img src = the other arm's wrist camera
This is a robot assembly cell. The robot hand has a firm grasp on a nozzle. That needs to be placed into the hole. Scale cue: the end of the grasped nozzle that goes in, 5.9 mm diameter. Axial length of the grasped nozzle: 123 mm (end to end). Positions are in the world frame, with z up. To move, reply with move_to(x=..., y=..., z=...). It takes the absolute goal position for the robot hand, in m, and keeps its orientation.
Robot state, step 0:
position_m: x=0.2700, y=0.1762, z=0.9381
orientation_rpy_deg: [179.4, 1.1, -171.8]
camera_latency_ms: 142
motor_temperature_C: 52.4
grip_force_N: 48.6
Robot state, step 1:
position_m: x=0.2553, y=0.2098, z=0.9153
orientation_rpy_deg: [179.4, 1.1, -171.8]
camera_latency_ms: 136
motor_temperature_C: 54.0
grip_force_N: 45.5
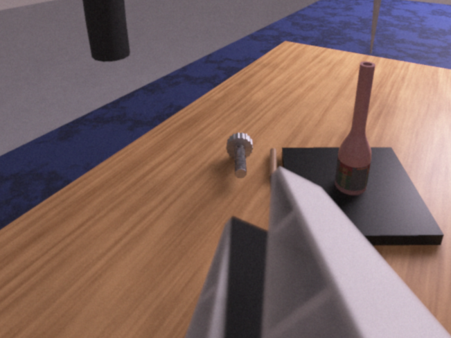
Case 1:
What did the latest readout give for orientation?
[179.4, 1.1, -171.8]
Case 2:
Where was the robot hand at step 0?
x=0.2700, y=0.1762, z=0.9381
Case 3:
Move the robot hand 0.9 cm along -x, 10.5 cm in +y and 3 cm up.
move_to(x=0.2463, y=0.3148, z=0.9453)
